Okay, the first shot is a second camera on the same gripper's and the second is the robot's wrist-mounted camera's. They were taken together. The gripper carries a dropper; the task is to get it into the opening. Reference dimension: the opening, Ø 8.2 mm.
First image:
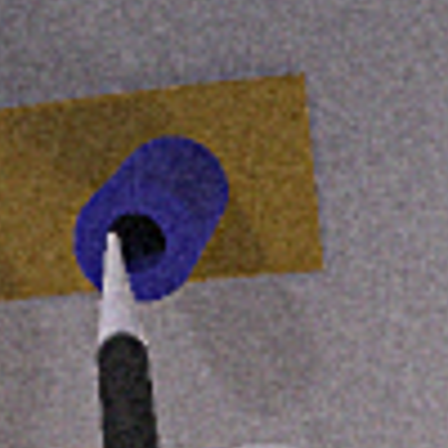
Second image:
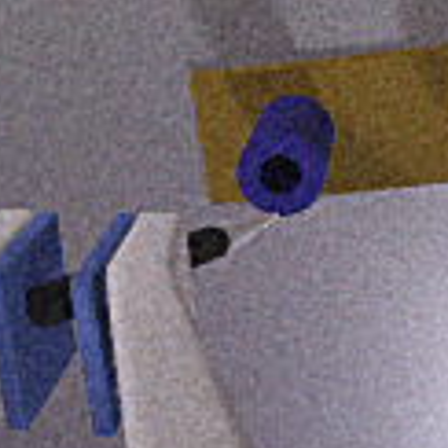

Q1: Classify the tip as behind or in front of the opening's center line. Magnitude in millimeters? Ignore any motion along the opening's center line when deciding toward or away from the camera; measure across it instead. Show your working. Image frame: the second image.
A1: The second image: tip at (276, 215), opening at (280, 175)
The first image: tip at (112, 236), opening at (134, 243)
Let g be the gap along the axis, d the offset away from the second image's camera, and s the offset to the right in the second image
s ≈ 1.7 mm
In the second image it looks 7.1 mm out along the axis: 0.34 g + 0.94 d - 0.01 s = 7.1
In the first image it looks 0.9 mm out along the axis: 0.34 g - 0.9 d + 0.28 s = 0.9
Solving: g = 10.9 mm, d = 3.6 mm
=> behind, 3.6 mm

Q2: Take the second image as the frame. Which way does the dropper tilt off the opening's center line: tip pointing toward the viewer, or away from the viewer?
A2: away

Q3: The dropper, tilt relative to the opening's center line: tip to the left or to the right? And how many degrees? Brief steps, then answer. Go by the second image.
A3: Tip at (276, 215)
50 mm back along its center line: (147, 267)
If it were straight, that would be at (234, 342)
The difference has a component of 107.0 px to the left
At about 7.45 px/mm, that's 107.0 / 7.45 = 14.4 mm
Its back end leans asin(14.4 / 50) = 17° that way, so its tip points to the right
=> right, 17 deg
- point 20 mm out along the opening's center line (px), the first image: (100, 291)
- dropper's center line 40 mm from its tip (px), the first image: (128, 423)
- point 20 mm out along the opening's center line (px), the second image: (266, 212)
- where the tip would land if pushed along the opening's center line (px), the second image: (283, 195)
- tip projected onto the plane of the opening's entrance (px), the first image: (130, 213)
